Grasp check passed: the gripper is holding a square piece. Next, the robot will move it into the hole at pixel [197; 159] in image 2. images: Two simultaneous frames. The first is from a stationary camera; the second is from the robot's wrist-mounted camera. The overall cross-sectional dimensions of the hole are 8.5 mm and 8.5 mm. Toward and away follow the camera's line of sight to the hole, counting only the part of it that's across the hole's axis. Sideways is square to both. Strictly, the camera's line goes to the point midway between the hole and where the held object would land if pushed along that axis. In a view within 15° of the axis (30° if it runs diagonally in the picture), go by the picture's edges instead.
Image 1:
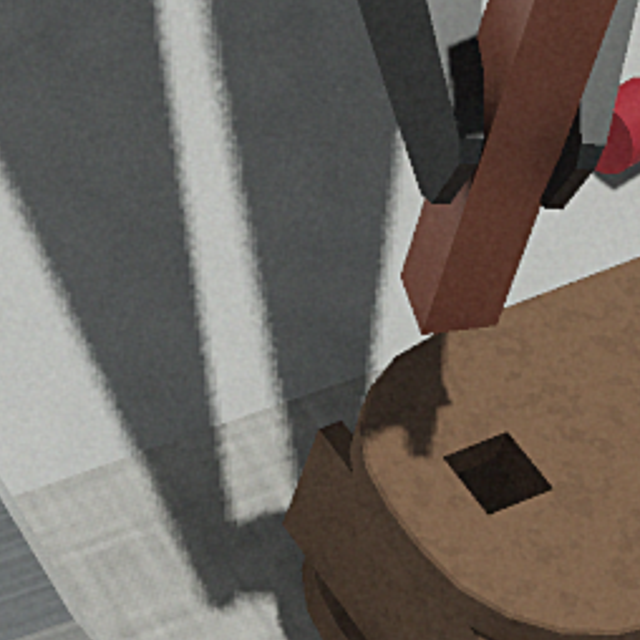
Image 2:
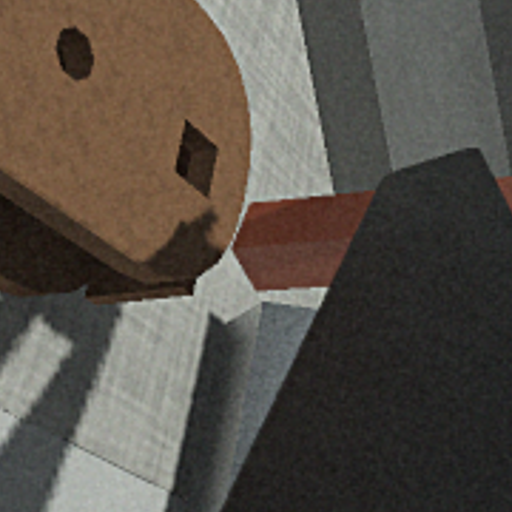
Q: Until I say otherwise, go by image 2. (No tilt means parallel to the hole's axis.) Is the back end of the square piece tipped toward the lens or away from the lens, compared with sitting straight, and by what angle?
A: Away from the lens, 3°

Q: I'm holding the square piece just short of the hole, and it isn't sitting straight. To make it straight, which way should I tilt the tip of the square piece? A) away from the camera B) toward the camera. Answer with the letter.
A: A

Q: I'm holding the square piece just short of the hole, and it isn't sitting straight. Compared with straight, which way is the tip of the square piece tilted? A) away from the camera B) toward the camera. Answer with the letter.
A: B

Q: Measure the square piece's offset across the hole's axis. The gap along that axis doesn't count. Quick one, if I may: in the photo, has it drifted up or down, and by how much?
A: Down, 12.9 mm

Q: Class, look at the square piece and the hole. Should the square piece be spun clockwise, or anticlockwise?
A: anticlockwise

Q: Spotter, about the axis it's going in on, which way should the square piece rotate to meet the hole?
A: Counterclockwise

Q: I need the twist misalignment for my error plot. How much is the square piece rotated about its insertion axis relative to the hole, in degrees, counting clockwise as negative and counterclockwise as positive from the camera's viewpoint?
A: -18°

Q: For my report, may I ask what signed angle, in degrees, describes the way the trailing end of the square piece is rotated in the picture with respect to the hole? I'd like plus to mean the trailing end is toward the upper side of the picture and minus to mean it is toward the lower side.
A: -2°

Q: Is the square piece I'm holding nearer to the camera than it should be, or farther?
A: It's nearer than it should be.

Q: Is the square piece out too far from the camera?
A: No

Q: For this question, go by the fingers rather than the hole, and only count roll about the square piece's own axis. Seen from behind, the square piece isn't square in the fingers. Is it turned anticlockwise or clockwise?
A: anticlockwise

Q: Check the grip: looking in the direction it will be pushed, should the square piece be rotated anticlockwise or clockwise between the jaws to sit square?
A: It should be rotated clockwise between the jaws.

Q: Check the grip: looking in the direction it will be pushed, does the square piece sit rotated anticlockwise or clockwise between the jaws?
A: It sits rotated anticlockwise between the jaws.
